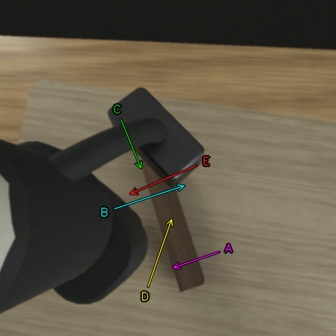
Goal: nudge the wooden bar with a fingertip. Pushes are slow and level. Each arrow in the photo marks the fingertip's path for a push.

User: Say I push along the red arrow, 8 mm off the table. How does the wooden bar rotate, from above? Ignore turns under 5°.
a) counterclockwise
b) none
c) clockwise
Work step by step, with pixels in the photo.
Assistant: The push goes from [196, 165] to [130, 193].
In the photo, it goes mostly left.
The center of mass is at [172, 220].
The push's line passes above the center of mass.
Pushing left, above the center of mass, turns it counterclockwise.
Answer: a
